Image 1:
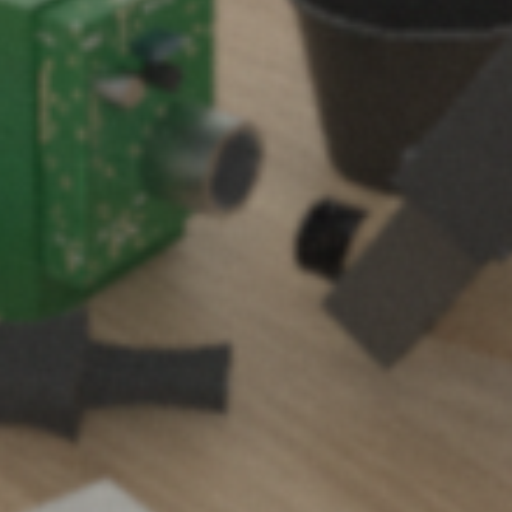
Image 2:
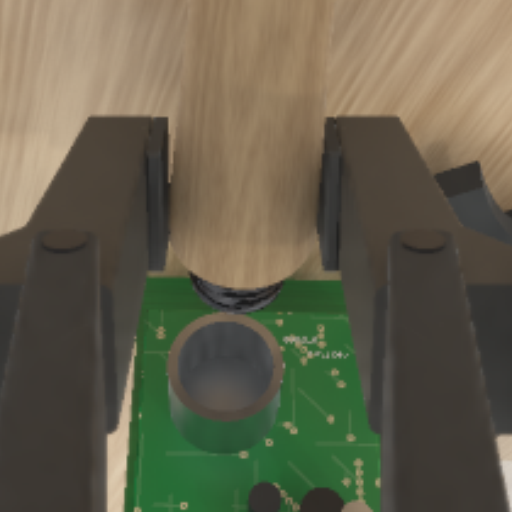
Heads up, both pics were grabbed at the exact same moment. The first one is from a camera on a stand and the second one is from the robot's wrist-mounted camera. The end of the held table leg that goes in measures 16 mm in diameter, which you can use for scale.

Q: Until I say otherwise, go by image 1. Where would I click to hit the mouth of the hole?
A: [235, 170]
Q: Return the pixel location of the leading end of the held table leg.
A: [314, 233]
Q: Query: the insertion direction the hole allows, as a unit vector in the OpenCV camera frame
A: [-0.82, -0.25, 0.52]
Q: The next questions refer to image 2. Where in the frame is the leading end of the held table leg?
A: [237, 273]
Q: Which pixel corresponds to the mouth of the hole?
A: [225, 365]
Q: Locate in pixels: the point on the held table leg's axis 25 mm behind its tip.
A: [245, 183]
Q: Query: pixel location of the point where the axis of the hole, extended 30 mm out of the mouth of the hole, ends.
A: [229, 280]
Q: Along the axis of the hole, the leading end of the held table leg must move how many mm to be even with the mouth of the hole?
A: 19.8 mm
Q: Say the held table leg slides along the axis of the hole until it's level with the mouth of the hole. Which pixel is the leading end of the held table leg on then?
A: [233, 328]
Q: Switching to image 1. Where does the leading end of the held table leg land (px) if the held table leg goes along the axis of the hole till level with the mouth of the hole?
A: [231, 204]
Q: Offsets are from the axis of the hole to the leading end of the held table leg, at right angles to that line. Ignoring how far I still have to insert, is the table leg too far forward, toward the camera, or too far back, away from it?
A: It's too far back.
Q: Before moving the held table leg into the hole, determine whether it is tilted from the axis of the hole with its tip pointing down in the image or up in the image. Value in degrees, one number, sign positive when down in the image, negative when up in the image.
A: -2.0
